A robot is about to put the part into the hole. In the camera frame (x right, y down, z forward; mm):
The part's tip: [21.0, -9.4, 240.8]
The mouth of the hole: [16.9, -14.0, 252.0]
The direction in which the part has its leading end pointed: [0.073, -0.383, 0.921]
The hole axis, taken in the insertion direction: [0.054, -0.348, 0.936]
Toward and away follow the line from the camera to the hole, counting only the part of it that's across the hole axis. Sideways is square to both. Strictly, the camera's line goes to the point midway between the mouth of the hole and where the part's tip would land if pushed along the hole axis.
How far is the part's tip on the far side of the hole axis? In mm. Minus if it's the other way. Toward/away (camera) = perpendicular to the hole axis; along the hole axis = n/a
0.7
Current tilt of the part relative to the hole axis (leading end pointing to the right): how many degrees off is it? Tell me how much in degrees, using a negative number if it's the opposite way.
1
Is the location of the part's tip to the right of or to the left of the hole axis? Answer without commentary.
right
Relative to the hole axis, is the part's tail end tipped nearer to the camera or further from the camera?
further
